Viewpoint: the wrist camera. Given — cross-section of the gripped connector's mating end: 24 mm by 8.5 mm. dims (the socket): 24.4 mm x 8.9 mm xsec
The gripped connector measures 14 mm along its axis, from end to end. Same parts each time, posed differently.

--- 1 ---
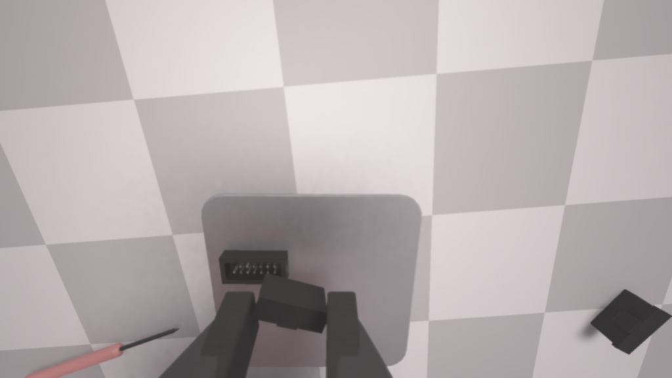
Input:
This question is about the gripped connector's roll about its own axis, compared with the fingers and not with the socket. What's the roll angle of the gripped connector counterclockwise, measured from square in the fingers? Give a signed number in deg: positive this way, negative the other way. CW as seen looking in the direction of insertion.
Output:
-21

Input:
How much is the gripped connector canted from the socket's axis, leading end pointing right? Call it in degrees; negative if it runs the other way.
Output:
-6

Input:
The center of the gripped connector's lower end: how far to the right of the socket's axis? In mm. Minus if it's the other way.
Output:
17.6

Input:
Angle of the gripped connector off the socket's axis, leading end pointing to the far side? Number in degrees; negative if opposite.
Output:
2

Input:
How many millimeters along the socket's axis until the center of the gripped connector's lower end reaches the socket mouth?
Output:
12.7 mm

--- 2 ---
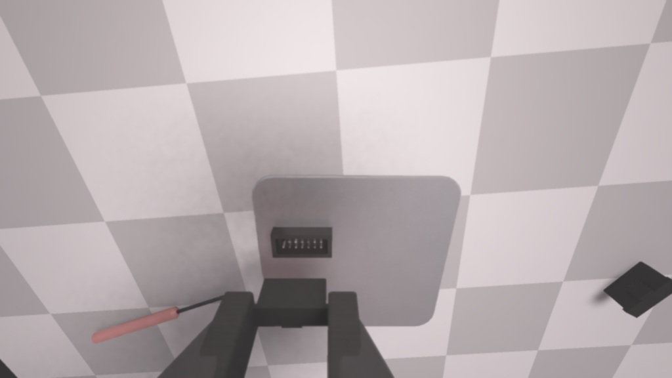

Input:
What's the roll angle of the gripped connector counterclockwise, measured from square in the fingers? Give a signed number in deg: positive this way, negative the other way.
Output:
0

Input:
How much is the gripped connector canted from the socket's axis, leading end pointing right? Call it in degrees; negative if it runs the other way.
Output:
0

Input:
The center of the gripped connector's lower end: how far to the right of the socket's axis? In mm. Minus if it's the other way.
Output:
0.0

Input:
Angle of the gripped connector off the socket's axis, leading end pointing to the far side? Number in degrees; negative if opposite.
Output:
0

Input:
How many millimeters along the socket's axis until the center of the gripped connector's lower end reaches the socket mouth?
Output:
24.7 mm

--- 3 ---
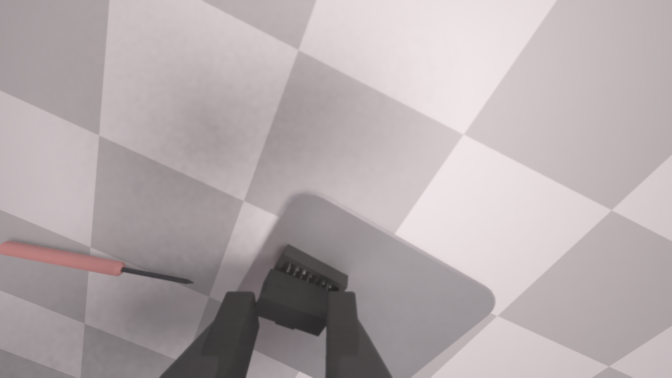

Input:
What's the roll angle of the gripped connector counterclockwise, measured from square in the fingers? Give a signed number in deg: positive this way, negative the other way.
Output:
-27

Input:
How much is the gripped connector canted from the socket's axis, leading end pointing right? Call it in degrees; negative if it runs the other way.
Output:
-7

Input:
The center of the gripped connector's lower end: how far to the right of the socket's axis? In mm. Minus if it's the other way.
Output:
-4.3

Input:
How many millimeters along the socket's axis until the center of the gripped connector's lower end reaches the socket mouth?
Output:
2.9 mm
